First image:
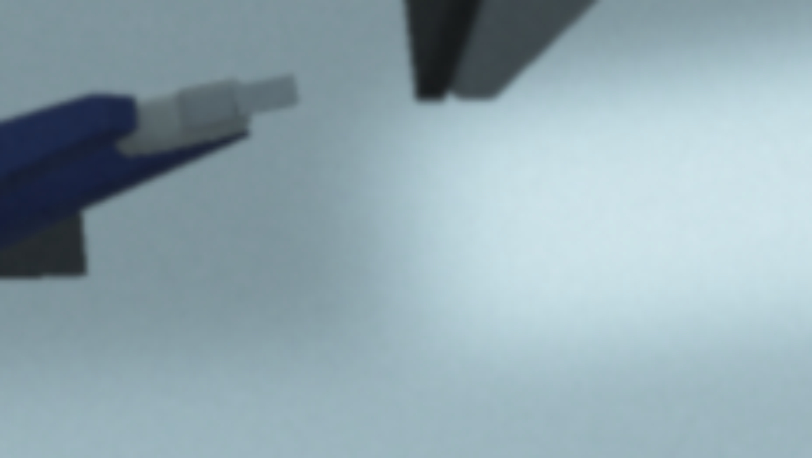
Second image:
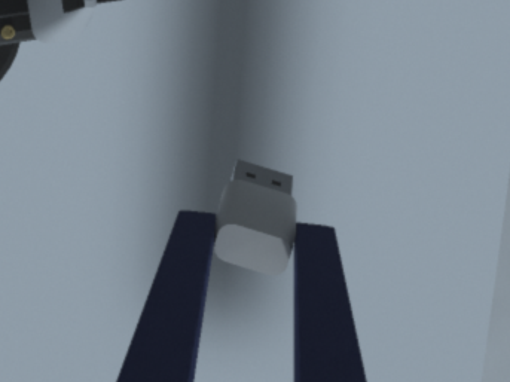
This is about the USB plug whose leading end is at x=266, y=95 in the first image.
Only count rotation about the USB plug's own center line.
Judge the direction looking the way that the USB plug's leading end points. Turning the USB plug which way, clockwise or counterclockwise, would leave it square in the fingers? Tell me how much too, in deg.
counterclockwise, 11.2°
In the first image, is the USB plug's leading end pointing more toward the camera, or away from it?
toward
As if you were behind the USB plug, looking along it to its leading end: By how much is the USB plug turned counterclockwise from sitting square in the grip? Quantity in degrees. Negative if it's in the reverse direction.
-11.2
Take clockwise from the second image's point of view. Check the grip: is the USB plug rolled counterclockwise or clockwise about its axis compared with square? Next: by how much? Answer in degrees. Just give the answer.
clockwise, 11.2°
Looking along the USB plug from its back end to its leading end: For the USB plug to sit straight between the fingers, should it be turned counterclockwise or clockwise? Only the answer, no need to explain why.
counterclockwise
